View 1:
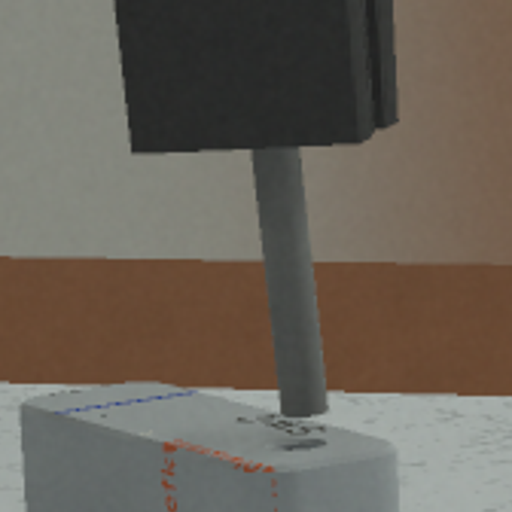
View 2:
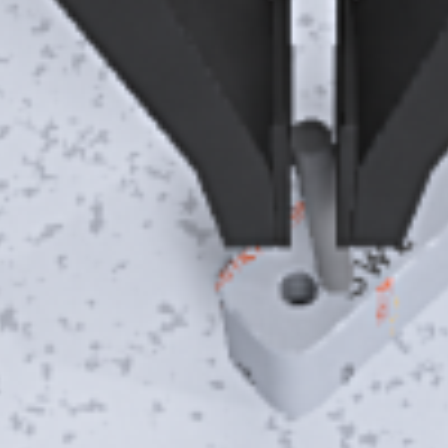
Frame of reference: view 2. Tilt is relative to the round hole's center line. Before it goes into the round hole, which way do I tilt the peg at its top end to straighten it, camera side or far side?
Camera side
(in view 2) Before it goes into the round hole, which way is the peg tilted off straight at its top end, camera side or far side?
Far side
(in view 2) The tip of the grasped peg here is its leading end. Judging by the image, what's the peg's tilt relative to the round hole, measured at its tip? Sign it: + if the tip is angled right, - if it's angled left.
6°
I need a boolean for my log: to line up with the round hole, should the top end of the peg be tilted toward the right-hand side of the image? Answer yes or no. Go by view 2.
yes
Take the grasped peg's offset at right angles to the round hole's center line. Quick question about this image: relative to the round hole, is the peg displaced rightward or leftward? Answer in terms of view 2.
It's displaced rightward.
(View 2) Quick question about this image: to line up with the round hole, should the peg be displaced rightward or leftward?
It should be displaced leftward.
